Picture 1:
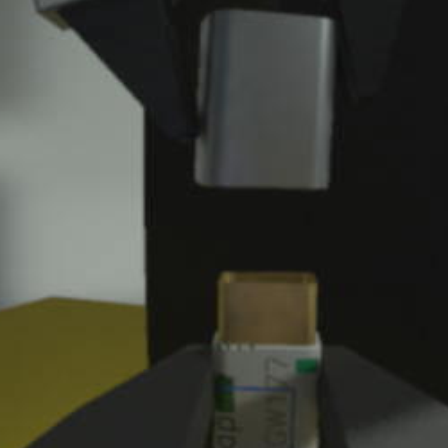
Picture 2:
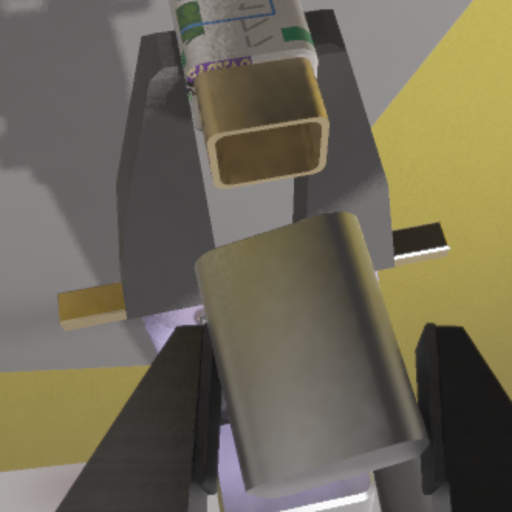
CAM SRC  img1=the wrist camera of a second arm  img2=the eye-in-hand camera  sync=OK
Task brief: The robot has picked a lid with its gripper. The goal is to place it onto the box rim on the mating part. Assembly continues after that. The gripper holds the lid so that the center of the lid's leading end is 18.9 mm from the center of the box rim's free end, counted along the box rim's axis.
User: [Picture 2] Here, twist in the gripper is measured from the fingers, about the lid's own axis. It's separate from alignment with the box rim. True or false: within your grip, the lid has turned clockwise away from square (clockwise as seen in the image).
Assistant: False
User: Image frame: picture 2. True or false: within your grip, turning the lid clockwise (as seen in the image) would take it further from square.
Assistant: False
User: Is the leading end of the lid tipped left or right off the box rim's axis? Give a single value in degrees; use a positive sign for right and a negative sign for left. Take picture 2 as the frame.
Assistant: -1
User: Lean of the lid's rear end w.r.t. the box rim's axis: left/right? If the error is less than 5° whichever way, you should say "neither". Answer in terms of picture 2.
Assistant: neither
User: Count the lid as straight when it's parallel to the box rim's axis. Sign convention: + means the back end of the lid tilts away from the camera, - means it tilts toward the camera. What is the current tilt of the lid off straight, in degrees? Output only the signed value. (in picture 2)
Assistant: +3
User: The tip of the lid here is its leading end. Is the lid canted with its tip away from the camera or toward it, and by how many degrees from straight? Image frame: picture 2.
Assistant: Tip toward the camera, 3°
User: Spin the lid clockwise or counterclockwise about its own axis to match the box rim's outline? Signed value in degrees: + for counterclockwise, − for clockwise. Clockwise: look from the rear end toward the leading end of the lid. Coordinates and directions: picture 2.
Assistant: -13
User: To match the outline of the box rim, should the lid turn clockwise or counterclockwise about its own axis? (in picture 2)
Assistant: Clockwise
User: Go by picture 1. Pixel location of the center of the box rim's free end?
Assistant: (267, 277)
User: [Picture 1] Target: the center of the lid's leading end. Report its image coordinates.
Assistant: (259, 184)
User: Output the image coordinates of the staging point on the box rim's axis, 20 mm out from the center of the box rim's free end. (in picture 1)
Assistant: (269, 179)
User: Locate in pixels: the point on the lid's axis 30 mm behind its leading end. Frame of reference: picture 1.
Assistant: (266, 37)
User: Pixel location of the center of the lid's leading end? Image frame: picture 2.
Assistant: (283, 257)
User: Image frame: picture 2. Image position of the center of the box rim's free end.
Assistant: (269, 154)
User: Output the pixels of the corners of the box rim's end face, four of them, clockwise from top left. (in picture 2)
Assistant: (205, 135), (330, 114), (325, 171), (214, 191)
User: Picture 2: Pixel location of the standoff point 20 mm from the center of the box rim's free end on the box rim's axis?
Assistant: (296, 261)
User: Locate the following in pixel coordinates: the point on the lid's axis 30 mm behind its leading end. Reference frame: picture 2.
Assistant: (336, 448)
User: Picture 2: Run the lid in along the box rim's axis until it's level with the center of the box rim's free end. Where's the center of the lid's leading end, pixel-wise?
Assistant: (258, 156)
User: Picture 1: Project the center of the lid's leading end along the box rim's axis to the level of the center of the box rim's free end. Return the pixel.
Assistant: (258, 277)
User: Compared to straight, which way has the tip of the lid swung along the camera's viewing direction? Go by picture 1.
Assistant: Away from the camera
